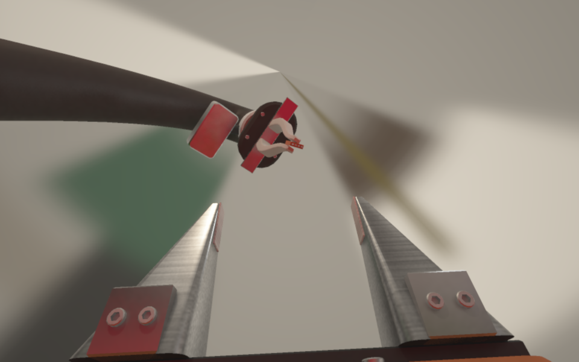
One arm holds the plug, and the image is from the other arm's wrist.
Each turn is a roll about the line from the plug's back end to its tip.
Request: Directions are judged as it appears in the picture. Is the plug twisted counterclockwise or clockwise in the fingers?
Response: counterclockwise
